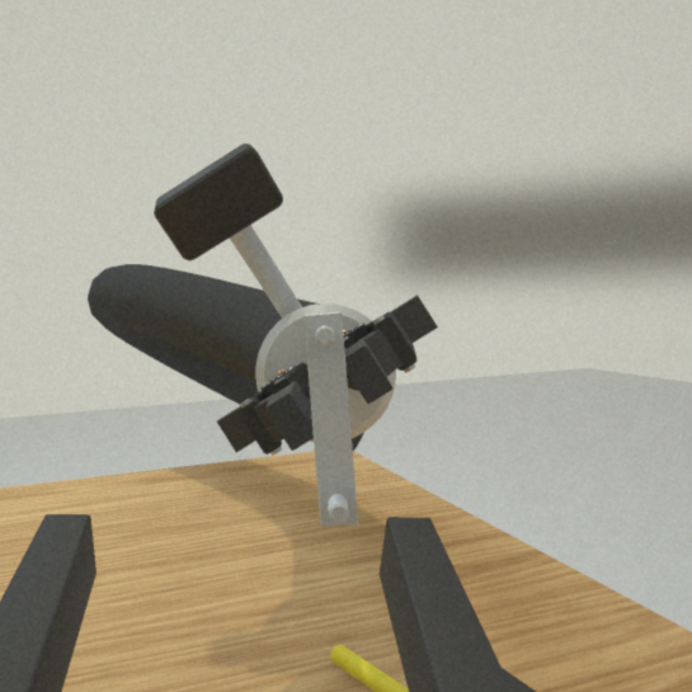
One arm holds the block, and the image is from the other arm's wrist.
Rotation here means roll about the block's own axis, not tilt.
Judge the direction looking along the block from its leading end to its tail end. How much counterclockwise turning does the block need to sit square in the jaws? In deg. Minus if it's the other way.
+27.8
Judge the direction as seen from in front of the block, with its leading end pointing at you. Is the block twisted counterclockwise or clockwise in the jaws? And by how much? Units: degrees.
27.8 degrees clockwise
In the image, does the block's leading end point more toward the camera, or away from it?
toward
